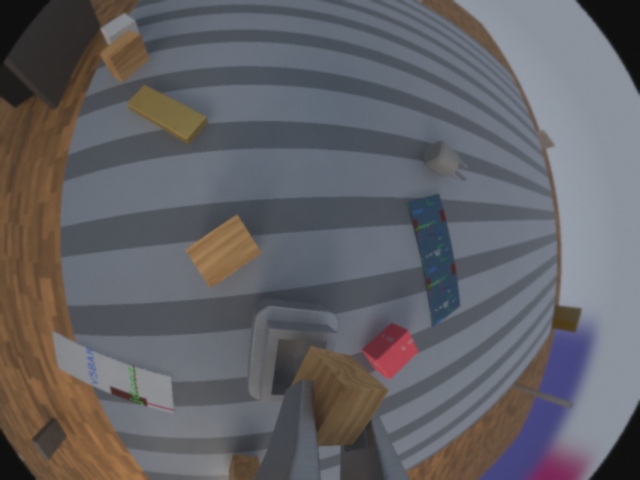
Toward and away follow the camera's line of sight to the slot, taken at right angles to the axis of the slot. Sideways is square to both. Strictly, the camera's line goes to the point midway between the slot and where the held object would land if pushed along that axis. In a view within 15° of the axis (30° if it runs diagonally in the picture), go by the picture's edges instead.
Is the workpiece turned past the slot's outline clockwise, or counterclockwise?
clockwise

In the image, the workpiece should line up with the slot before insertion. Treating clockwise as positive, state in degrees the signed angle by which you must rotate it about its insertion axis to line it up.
-14.7°

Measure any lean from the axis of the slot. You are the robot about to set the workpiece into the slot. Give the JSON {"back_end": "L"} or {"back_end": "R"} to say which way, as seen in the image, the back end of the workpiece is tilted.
{"back_end": "R"}

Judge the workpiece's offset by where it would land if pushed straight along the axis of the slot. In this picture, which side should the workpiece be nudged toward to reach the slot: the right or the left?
It should be nudged toward the left.

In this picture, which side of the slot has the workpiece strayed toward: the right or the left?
It has strayed toward the right.

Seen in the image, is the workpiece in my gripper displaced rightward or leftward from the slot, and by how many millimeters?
Rightward, 5.9 mm

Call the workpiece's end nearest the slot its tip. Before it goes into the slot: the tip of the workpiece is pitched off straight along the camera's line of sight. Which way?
Toward the lens
